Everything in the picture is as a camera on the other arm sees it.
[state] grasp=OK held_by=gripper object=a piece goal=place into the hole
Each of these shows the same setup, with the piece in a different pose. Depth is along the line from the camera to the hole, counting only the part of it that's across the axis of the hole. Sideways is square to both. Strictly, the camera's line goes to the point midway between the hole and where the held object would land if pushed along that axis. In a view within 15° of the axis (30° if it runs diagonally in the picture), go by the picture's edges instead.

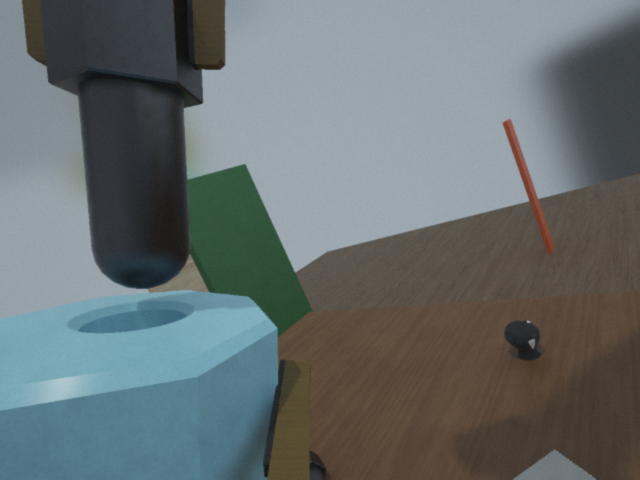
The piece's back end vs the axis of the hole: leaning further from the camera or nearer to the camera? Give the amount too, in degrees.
2.7° nearer
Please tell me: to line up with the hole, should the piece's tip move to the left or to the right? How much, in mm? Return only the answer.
3 mm left
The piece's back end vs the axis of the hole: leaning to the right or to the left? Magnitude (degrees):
1.8° left
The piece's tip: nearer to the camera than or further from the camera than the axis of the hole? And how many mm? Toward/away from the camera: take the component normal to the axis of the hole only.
7 mm further
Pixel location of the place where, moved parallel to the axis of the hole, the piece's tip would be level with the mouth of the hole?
(147, 306)
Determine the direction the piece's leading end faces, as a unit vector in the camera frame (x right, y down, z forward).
[0.00, 0.99, 0.12]

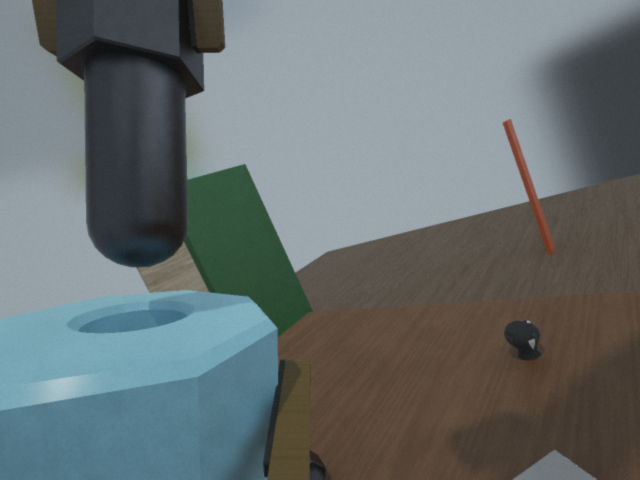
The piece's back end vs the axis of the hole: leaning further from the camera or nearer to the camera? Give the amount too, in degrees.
5.8° further
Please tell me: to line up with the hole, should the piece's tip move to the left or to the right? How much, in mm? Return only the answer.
2 mm left
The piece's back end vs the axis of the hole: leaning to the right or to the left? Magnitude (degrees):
0.8° right
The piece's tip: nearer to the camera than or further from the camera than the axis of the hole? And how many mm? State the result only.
4 mm further
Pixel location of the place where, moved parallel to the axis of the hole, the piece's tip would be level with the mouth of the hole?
(142, 309)
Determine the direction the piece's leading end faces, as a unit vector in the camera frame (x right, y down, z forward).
[0.04, 1.00, -0.03]

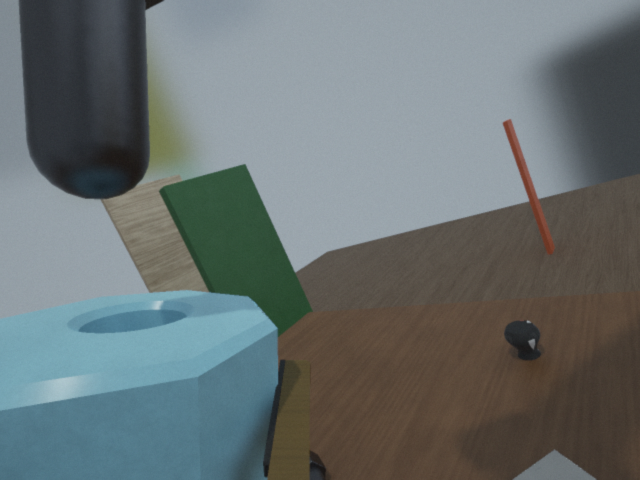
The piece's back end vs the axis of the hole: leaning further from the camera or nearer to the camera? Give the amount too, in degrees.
0.0°
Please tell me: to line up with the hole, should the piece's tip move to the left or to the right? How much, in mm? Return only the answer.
7 mm right
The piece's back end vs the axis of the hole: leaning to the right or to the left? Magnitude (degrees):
0.0°
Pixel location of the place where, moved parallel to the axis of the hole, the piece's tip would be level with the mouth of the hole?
(100, 318)
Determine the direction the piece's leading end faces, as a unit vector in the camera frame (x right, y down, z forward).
[0.00, 1.00, 0.06]

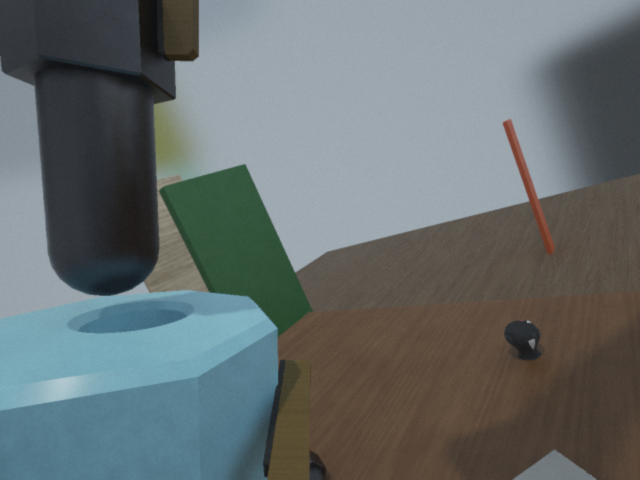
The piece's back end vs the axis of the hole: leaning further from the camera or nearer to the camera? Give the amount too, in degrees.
2.6° nearer
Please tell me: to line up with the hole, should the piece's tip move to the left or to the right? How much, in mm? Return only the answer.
5 mm right
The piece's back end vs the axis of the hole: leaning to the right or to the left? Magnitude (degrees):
0.8° left
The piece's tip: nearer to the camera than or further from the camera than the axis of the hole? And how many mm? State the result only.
5 mm further
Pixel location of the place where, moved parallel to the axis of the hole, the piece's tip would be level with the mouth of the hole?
(111, 312)
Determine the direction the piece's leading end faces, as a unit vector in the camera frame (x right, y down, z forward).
[-0.01, 0.99, 0.11]

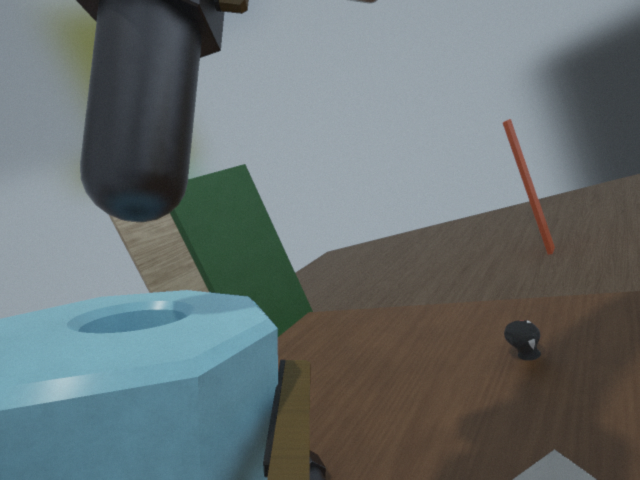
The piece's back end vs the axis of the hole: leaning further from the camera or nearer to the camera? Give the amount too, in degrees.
4.2° further
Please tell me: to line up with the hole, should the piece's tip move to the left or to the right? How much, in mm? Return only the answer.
0 mm
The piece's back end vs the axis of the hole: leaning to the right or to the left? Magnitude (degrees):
7.1° right
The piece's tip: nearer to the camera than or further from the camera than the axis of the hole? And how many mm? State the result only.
0 mm
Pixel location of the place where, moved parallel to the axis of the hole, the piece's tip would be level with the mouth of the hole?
(135, 314)
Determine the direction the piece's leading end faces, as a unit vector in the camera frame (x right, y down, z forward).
[-0.07, 1.00, -0.06]
